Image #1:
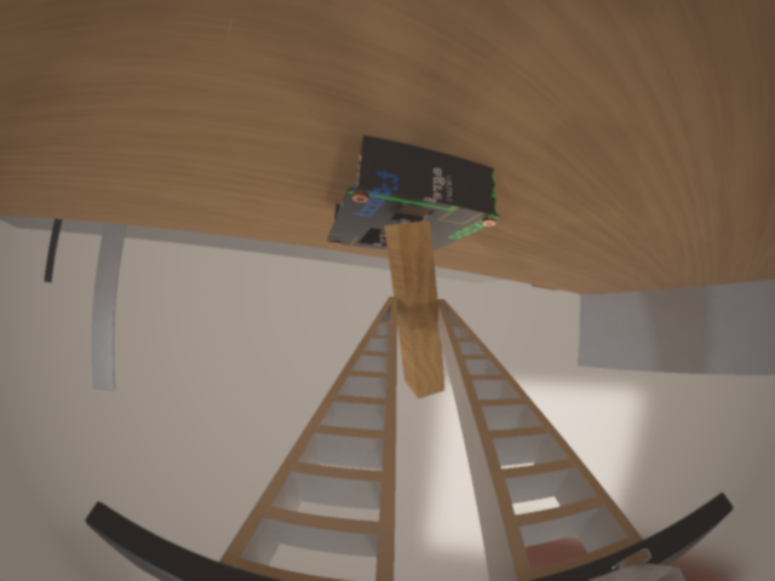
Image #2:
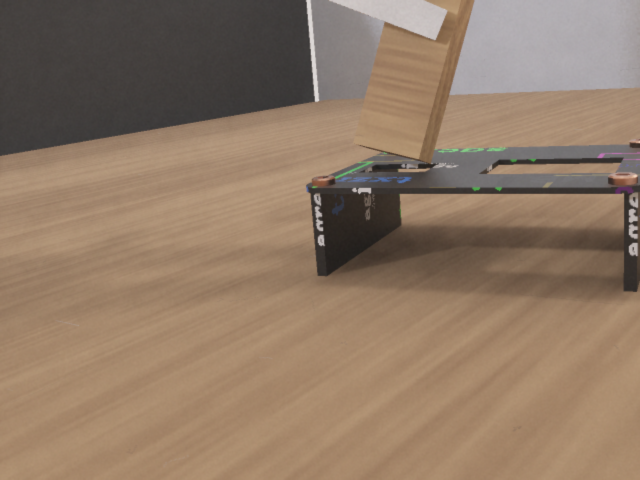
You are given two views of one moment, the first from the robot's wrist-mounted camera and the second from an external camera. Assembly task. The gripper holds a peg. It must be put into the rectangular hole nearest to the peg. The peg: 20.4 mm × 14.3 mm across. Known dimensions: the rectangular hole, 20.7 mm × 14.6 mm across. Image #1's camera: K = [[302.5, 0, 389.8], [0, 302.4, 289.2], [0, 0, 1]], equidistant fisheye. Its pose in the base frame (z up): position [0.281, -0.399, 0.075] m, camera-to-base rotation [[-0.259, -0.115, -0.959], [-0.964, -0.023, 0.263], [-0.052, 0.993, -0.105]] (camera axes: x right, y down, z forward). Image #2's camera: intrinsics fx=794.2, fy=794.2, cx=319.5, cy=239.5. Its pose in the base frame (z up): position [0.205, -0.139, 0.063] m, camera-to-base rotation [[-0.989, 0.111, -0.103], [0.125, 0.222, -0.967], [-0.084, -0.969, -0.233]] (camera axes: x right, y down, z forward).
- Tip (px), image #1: [405, 223]
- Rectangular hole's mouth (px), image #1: [411, 215]
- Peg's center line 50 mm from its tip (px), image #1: [418, 329]
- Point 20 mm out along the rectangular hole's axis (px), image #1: [410, 257]
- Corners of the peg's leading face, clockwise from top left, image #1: [384, 226], [397, 224], [429, 220], [412, 222]
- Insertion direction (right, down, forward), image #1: [0.05, -0.99, 0.11]
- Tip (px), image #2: [392, 153]
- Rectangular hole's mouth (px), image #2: [399, 167]
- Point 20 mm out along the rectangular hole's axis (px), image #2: [395, 100]
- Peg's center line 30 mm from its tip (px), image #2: [418, 54]
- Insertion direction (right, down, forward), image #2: [0.08, 0.97, 0.23]
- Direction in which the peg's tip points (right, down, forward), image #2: [-0.25, 0.96, 0.10]
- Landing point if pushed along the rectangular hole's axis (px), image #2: [393, 169]
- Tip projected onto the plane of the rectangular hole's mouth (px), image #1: [406, 213]
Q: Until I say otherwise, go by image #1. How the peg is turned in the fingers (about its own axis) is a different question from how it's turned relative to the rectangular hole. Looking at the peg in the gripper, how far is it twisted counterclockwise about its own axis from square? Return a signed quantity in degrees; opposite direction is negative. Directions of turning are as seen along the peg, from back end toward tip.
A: -17.0
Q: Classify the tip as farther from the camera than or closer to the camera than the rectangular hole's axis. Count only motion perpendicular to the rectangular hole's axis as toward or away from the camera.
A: Closer
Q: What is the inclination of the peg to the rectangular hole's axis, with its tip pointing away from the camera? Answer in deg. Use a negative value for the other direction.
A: -18.6
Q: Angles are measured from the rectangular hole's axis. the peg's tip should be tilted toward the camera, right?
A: no
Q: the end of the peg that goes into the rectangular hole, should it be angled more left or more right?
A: right
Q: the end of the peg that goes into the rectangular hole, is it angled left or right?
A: left
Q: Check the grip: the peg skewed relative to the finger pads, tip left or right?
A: Left
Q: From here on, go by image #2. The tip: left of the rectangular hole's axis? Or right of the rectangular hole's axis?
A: Left
